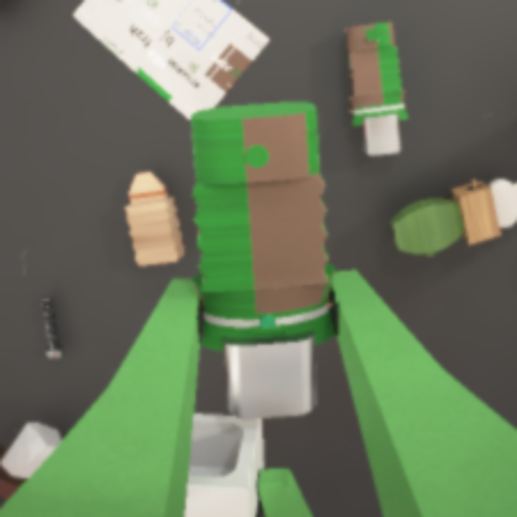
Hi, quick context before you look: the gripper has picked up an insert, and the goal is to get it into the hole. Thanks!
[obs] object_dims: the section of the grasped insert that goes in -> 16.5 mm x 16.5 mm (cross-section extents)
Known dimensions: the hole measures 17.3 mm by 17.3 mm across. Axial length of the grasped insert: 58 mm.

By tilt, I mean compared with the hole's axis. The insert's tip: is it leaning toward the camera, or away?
toward
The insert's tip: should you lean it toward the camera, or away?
away
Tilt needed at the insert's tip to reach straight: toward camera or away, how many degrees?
Away, 2.0°
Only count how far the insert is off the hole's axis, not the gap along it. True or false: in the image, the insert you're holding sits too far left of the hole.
False
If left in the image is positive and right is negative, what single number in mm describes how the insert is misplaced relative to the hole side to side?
-15.4 mm
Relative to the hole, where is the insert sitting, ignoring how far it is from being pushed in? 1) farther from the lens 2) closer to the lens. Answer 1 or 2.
1
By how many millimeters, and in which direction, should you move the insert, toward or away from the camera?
5.1 mm toward the camera
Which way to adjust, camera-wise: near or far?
Near.
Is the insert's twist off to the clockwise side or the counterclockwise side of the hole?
counterclockwise
